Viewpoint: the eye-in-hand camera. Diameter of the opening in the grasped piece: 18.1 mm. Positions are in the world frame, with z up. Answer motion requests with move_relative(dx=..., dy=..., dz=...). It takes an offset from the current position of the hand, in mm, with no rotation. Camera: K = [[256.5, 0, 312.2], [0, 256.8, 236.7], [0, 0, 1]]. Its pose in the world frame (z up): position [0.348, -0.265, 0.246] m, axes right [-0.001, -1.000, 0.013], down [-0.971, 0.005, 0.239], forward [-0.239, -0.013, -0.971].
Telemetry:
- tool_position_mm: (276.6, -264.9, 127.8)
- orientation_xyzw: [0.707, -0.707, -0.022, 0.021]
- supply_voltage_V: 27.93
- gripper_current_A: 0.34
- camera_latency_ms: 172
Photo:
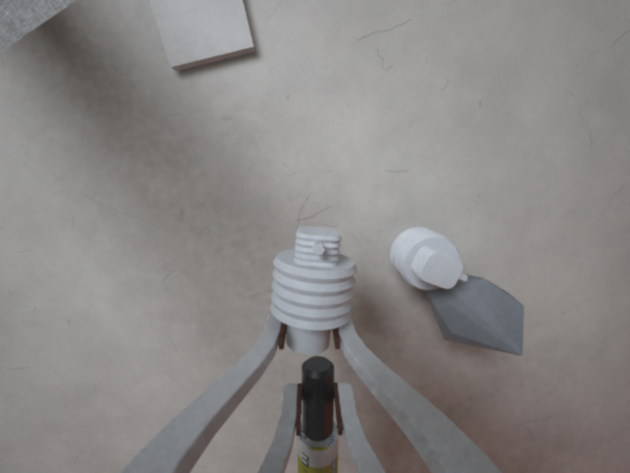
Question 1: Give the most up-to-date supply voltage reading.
27.93 V

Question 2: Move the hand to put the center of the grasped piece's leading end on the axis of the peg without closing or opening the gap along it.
move_relative(dx=-0.1, dy=-5.2, dz=-1.0)
